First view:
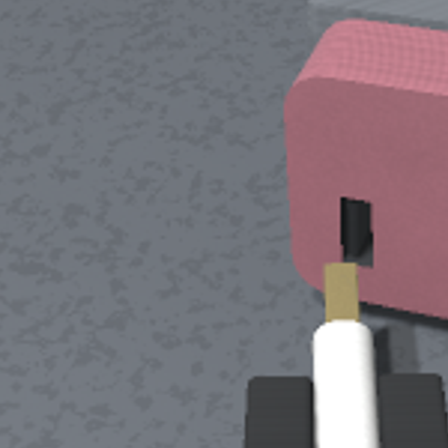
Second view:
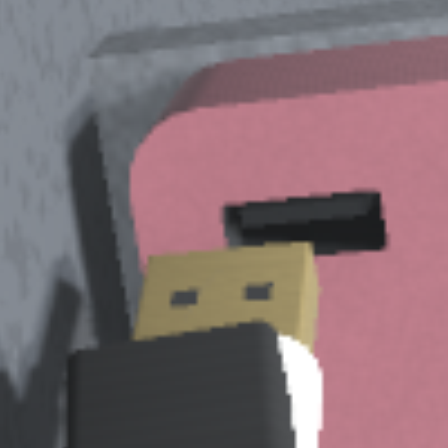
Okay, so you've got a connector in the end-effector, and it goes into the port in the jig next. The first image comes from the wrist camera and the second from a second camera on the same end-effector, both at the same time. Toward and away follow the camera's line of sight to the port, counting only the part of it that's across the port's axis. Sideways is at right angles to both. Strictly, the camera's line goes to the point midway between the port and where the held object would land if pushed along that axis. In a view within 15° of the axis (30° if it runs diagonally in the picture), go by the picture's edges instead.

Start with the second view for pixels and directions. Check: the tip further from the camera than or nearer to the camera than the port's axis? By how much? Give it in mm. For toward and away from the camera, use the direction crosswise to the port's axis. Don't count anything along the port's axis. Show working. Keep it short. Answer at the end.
The second view: tip at (233, 271), port at (303, 227)
The first view: tip at (340, 294), port at (356, 233)
Let g be the gap along the axis, d the offset away from the second view's camera, and s the offset to the right in the second view
s ≈ -3.5 mm
In the second view it looks 4.9 mm out along the axis: 0.32 g + 0.95 d + 0.03 s = 4.9
In the first view it looks 8.7 mm out along the axis: 0.68 g + 0.14 d - 0.72 s = 8.7
Solving: g = 8.6 mm, d = 2.4 mm
Final answer: 2.4 mm further

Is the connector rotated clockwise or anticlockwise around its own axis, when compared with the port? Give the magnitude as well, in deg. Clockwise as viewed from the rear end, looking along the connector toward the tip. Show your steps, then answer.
Across its tip, its midline runs from (153, 278) to (315, 264)
Matched to the port, that would run from (153, 279) to (315, 263)
So it's rolled about 1° clockwise
Final answer: 1 degree clockwise

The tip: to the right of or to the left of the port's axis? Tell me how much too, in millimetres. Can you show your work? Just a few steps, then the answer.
Tip at (233, 271), port at (303, 227)
Gap along the axis ≈ 8.6 mm
Pushed straight in, it lands at (250, 235)
Its miss has a component of 46.2 px to the left
Scale that way ≈ 13.32 px/mm
Offset = 46.2 / 13.32 = 3.5 mm
Final answer: 3.5 mm left

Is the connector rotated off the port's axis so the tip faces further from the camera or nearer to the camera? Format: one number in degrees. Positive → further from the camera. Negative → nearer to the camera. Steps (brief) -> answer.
Tip at (233, 271)
10 mm back along its center line: (221, 359)
If it were straight, that would be at (212, 317)
The difference has a component of 38.0 px further from the camera
At about 13.63 px/mm, that's 38.0 / 13.63 = 2.8 mm
Its rear end leans asin(2.8 / 10) = 16° that way, so its tip points nearer to the camera
Final answer: -16

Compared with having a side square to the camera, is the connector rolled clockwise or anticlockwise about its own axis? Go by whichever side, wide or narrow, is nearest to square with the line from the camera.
Anticlockwise
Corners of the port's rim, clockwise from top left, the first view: (339, 196), (372, 202), (373, 268), (341, 262)
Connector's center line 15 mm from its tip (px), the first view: (343, 374)
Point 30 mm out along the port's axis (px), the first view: (286, 382)
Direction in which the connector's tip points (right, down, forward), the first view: [0.00, -0.56, 0.83]
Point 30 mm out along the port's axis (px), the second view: (248, 367)
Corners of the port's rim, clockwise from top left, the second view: (219, 205), (379, 188), (388, 249), (229, 264)
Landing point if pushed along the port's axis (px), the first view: (358, 255)

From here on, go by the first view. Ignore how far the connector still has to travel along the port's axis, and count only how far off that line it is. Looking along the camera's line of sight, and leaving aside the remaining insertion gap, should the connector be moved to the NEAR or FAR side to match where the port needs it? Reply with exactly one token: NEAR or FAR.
NEAR
